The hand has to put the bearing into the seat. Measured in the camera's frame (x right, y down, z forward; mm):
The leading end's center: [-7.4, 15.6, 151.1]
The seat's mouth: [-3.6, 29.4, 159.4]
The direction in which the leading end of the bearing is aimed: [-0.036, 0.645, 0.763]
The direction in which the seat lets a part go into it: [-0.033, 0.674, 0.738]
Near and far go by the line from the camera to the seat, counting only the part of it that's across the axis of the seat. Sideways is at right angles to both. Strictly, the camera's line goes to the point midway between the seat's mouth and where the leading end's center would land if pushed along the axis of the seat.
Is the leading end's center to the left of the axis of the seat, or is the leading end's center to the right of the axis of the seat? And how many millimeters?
Left, 4.2 mm
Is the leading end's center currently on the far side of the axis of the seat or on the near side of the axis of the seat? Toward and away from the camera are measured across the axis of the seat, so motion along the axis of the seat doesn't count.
Far side
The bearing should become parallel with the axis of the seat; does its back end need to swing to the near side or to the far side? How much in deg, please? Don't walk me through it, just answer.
Far side, 2°
